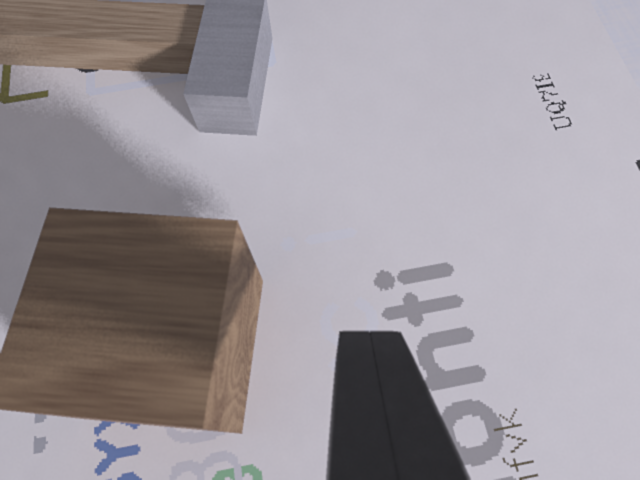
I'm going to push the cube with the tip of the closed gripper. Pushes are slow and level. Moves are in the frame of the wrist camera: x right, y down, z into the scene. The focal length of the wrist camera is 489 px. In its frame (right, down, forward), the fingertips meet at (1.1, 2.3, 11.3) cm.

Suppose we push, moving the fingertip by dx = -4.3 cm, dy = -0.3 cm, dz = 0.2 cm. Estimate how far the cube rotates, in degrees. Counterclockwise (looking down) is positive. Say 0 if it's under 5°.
0

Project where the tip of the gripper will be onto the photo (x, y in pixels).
(184, 322)

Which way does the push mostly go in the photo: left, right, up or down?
left

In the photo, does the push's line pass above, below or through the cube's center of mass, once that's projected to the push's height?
Through it

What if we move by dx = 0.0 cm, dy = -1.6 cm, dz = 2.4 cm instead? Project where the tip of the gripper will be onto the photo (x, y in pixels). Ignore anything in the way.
(360, 264)

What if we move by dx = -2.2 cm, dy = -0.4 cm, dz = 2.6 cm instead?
(281, 306)

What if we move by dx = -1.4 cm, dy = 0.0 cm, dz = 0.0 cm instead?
(309, 338)

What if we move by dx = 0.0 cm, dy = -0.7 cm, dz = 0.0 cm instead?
(369, 308)
